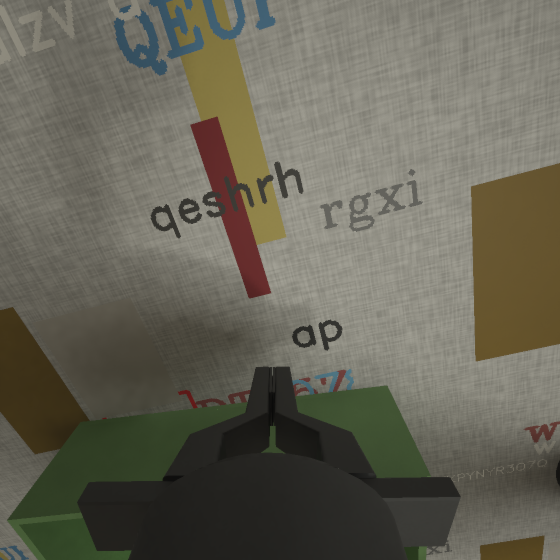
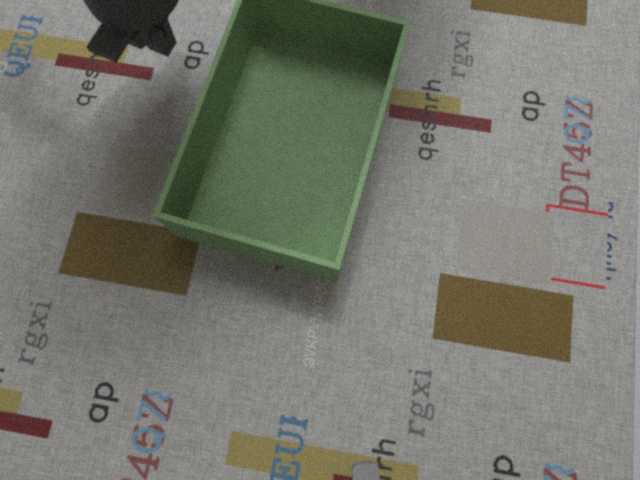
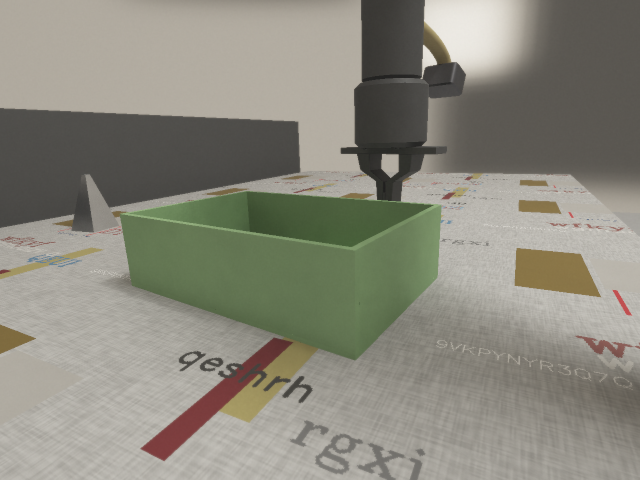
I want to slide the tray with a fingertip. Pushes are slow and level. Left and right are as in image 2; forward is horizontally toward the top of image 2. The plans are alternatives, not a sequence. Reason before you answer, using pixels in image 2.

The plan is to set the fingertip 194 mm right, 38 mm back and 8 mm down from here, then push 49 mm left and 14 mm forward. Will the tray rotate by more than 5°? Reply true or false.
Center of mass: [291, 136]
Path: [412, 94] to [348, 77]
Looking along the push, its line passes 54 mm right of the center of mass.
Pushing on the right turns it counterclockwise.
Answer: true

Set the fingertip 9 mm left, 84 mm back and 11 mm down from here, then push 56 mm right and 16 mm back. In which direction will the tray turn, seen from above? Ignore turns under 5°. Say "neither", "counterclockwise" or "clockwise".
Center of mass: [291, 136]
Path: [147, 151] to [219, 171]
Looking along the push, its line passes 47 mm right of the center of mass.
Pushing on the right turns it counterclockwise.
Answer: counterclockwise

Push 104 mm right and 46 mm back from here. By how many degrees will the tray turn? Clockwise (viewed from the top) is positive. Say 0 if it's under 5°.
Center of mass: [291, 136]
Path: [162, 45] to [295, 99]
Looking along the push, its line passes 20 mm left of the center of mass.
Pushing on the left turns it clockwise.
Answer: 18

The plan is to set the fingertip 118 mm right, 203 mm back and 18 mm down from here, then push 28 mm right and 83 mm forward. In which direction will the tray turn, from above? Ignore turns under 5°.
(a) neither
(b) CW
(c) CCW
Center of mass: [291, 136]
Path: [313, 309] to [350, 198]
Looking along the push, its line passes 60 mm right of the center of mass.
Pushing on the right turns it counterclockwise.
Answer: c

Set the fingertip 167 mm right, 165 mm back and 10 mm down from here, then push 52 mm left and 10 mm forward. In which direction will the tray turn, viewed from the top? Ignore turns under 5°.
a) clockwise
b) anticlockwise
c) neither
Center of mass: [291, 136]
Path: [382, 256] to [310, 242]
Looking along the push, its line passes 84 mm left of the center of mass.
Pushing on the left turns it clockwise.
Answer: a

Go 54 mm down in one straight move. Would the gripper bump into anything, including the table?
Path of the gripper's tip: [162, 45] to [182, 83]
Height above the table: 42 mm to -12 mm
After 43 mm, a finger hits the table at [170, 73].
Answer: Yes.
